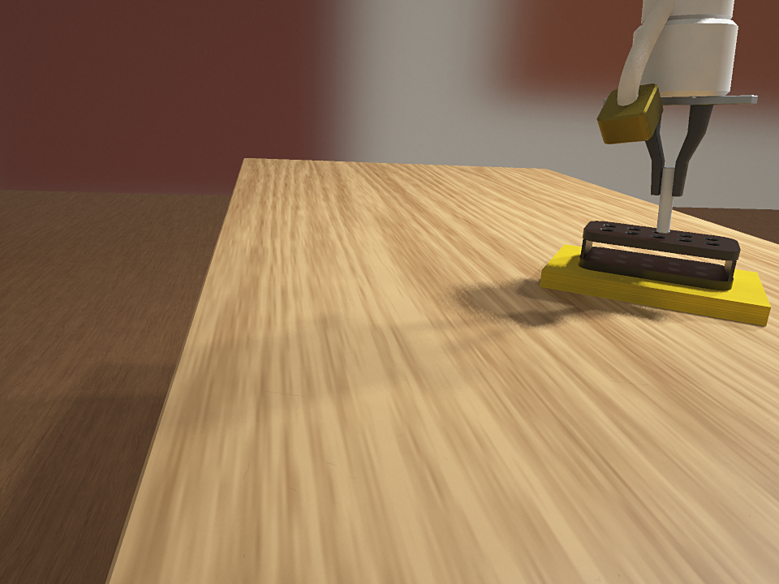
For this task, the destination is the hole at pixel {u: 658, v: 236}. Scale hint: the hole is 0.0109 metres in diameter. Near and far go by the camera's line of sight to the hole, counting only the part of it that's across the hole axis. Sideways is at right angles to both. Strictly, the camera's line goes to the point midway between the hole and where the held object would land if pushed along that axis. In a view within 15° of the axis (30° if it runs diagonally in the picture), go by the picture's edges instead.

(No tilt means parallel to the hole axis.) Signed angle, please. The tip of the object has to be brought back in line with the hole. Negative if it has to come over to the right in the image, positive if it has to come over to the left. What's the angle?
4°

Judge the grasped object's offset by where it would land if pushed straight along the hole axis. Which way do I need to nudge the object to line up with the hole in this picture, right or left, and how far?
Left, 2.8 mm
